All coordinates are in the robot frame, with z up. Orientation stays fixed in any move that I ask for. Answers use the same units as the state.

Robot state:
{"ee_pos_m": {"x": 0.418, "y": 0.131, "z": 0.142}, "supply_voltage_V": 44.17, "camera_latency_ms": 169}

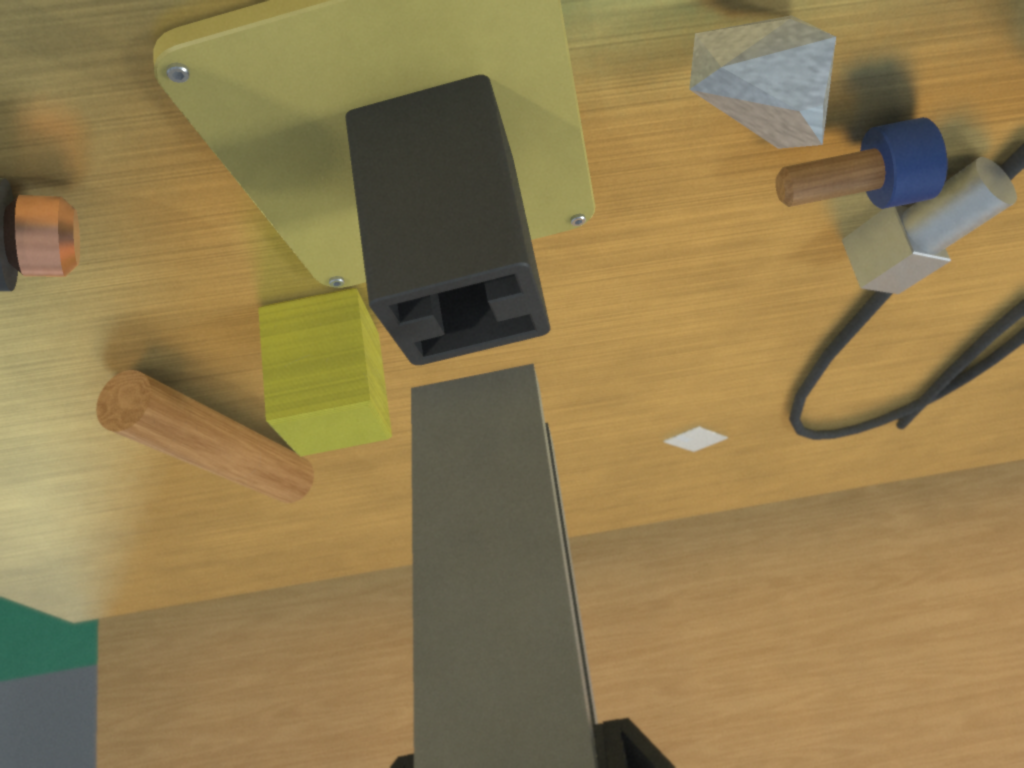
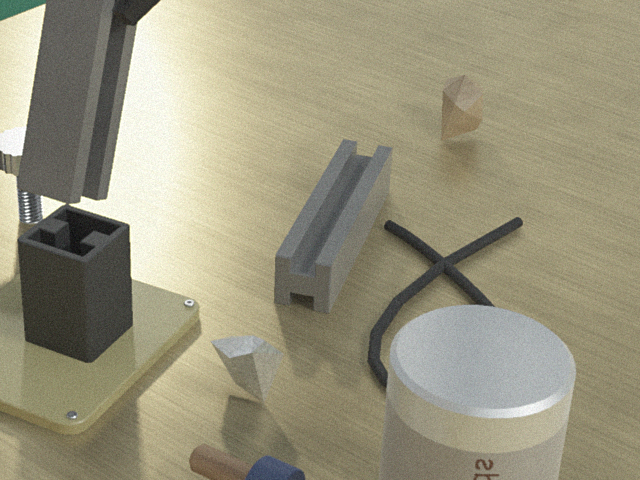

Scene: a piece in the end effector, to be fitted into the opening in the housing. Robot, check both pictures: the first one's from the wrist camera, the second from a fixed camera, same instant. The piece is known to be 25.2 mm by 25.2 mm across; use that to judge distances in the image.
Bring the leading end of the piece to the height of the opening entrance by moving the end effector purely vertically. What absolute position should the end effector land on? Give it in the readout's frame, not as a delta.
{"x": 0.418, "y": 0.131, "z": 0.122}
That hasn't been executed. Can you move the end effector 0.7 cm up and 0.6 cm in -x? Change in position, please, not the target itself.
{"x": -0.006, "y": 0.000, "z": 0.007}
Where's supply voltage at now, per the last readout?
44.17 V
